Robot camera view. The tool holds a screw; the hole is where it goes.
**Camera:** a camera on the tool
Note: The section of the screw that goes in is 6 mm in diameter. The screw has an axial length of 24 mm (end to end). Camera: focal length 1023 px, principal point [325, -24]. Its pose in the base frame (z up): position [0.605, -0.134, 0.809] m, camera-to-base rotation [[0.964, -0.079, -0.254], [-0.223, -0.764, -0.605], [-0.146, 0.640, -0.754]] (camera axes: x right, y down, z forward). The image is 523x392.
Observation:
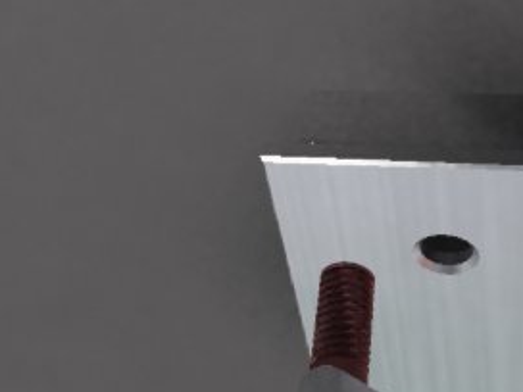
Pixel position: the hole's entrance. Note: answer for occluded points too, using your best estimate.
[445, 254]
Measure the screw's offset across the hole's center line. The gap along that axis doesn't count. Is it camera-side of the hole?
Yes.
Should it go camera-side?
No.
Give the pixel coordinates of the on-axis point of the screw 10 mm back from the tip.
[339, 364]
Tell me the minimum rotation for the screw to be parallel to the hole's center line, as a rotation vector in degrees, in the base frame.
[-1, -3, 0]
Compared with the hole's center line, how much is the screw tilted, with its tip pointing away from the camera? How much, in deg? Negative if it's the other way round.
-1
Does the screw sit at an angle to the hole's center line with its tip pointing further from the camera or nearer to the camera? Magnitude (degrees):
1 degree nearer
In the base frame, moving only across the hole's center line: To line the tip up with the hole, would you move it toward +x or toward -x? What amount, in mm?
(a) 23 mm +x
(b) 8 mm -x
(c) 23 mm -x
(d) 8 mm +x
d
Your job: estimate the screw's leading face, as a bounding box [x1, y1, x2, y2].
[320, 260, 375, 291]
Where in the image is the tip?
[347, 276]
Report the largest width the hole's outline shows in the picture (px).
54
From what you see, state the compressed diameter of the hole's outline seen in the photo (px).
32
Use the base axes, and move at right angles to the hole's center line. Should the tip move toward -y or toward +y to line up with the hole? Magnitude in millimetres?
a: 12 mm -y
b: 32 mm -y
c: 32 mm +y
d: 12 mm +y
a
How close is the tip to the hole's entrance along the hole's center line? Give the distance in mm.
11 mm
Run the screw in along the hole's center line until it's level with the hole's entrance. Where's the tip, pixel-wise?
[360, 193]
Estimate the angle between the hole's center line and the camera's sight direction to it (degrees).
55
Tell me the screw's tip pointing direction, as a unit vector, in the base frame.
[-0.04, 0.03, -1.00]
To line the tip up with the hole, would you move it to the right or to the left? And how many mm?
11 mm right
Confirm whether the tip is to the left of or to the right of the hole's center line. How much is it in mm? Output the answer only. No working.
11 mm left
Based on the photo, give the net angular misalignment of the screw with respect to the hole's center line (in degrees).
3
